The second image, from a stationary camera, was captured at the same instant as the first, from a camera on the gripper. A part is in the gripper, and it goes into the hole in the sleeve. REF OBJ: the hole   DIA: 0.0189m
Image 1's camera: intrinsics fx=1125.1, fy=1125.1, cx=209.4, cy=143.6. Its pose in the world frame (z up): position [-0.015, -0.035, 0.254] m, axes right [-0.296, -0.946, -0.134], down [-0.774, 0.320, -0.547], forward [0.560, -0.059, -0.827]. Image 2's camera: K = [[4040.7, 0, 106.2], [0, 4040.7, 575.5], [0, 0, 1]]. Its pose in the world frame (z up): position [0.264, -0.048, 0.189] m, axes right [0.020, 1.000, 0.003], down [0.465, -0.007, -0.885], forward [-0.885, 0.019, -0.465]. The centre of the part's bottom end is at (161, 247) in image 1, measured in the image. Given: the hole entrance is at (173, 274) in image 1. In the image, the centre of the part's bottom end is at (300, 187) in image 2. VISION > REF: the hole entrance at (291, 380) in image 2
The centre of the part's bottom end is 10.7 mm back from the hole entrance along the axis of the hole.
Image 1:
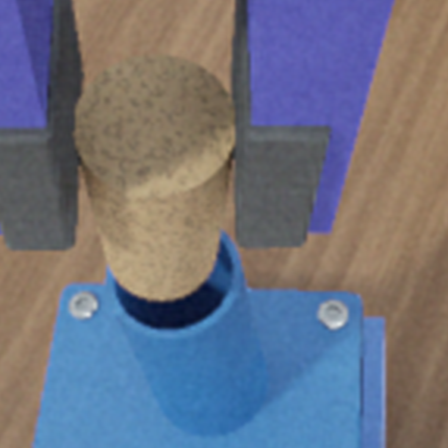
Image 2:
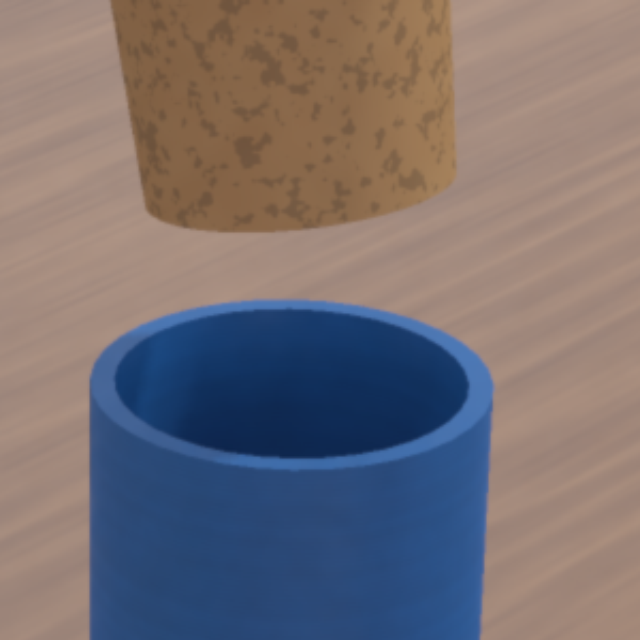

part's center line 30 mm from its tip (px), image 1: (156, 152)
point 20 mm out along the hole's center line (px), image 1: (150, 210)
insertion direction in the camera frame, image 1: [0.13, 0.55, 0.83]
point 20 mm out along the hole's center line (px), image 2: (301, 24)
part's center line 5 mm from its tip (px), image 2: (290, 94)
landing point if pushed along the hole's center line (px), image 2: (295, 373)
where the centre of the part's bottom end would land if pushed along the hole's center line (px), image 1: (173, 280)
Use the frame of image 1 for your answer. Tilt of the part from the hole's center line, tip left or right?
left
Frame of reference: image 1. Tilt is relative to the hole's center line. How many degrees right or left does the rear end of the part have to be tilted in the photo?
7° left.
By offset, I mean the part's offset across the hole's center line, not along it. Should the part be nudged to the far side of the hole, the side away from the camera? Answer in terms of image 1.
Yes
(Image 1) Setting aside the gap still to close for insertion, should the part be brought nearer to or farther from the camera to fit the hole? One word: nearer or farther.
farther
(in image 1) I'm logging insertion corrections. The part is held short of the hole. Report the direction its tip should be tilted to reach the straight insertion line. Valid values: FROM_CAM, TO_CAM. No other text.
TO_CAM
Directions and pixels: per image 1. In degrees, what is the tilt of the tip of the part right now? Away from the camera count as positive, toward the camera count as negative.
+8°
